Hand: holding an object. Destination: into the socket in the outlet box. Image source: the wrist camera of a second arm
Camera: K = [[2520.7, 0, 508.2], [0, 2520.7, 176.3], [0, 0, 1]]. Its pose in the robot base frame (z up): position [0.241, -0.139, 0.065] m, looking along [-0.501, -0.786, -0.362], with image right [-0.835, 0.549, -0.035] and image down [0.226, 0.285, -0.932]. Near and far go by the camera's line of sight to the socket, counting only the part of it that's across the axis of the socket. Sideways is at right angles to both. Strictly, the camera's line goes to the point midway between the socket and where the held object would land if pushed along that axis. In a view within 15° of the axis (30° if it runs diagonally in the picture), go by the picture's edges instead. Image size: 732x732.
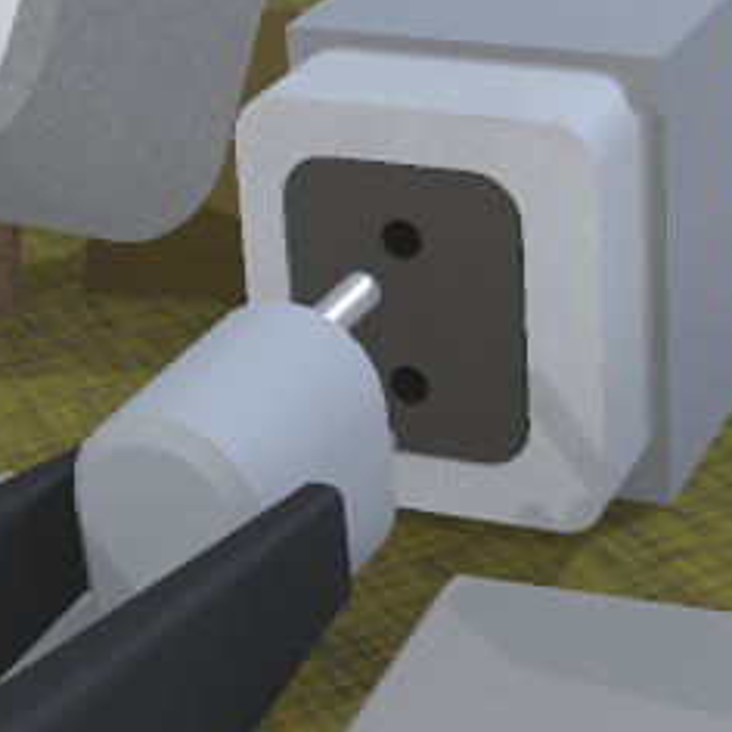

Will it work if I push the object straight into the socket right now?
No. Swing the object's tail end 3° nearer to the camera, pivoting on its leading end. Shift the object 1.3 mm to the left and 2.1 mm further from the camera. Then slide it straight in.
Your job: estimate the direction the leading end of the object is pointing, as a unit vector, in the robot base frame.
[-0.84, -0.55, 0.04]
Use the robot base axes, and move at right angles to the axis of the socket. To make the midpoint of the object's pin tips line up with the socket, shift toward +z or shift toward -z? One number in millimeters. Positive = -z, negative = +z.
0.7
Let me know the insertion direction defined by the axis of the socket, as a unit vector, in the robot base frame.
[-0.81, -0.59, 0.00]
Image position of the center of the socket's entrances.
(405, 313)
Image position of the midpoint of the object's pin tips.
(372, 363)
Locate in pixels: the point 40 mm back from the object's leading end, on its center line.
(196, 539)
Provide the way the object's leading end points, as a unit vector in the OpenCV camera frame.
[0.40, -0.38, 0.83]
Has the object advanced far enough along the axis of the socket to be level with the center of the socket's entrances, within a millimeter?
No
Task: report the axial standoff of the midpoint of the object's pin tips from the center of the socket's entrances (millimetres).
15.1 mm
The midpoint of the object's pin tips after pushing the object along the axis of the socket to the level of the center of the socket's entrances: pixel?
(424, 310)
